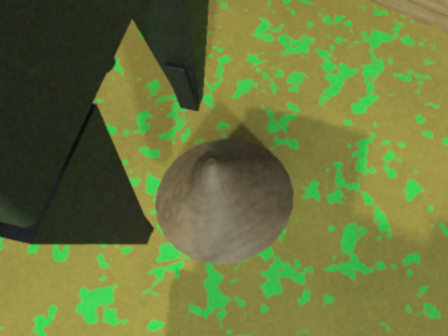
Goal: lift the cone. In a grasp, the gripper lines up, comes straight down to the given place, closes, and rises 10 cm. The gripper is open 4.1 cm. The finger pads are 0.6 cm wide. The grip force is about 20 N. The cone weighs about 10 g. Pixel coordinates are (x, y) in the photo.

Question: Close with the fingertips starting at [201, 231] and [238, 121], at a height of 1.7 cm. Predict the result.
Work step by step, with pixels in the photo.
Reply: Way in: clear.
The fingers overlap it by 0.9 cm from their tips.
They meet a corner or a slope.
That's too steep for friction to hold.
Answer: It slips out of the fingers as they lift.
